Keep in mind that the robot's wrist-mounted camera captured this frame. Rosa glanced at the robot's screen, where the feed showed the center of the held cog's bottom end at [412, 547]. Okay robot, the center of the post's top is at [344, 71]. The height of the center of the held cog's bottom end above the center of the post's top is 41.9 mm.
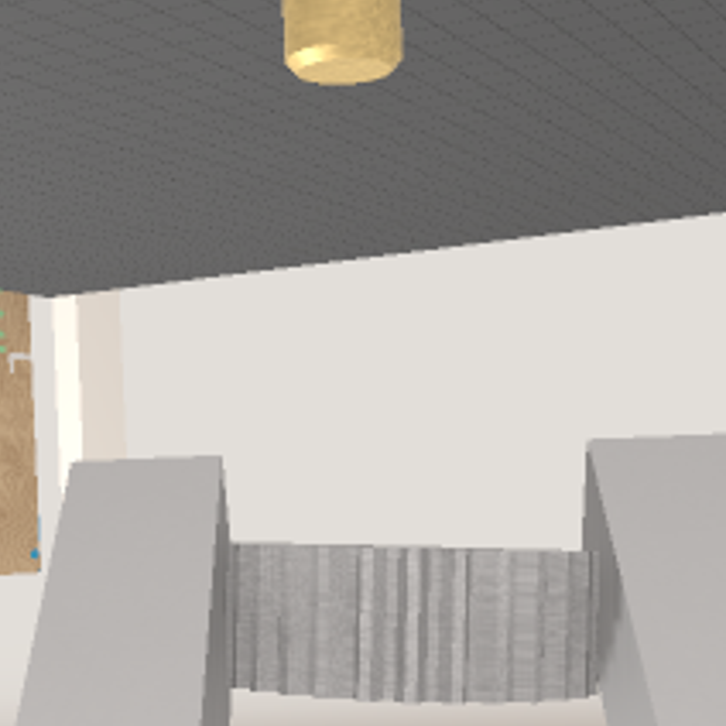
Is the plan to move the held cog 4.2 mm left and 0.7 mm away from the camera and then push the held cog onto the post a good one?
No. Tilt the held cog's rear end 4° right, pivoting on its leading end. Then make that move, and slide it straight on.
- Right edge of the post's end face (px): [391, 68]
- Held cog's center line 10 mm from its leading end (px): [409, 661]
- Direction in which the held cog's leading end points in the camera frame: [0.02, -1.00, -0.01]
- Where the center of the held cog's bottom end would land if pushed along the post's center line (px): [392, 66]
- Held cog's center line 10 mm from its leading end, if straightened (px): [417, 661]
